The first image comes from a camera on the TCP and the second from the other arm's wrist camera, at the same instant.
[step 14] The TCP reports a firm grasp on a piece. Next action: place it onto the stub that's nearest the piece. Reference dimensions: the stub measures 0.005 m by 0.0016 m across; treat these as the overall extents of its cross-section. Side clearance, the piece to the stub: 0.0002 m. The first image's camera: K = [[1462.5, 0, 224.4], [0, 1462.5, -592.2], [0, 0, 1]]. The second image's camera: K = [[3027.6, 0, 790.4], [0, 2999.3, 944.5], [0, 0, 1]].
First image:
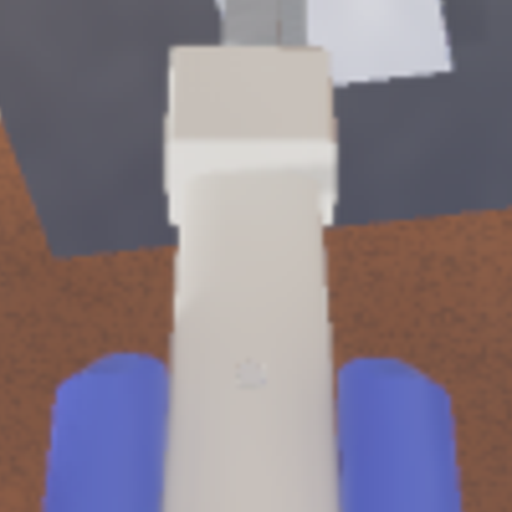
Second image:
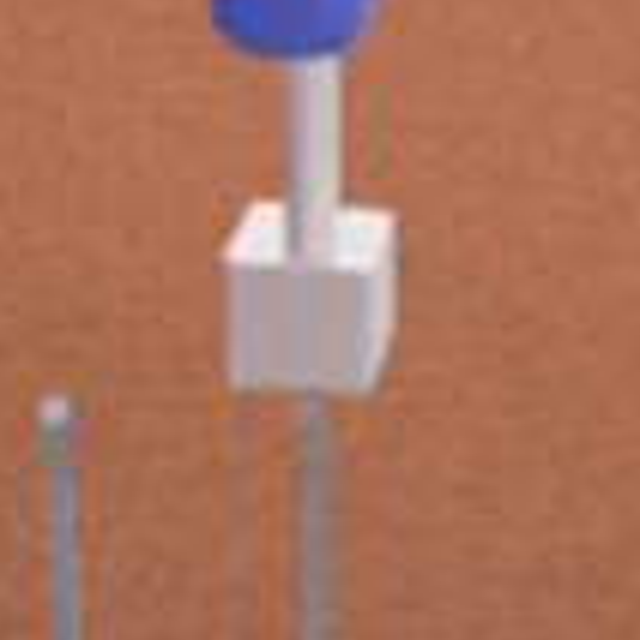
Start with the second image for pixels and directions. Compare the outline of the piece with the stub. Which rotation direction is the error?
Clockwise
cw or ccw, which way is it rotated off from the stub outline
cw
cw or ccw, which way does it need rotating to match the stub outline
ccw
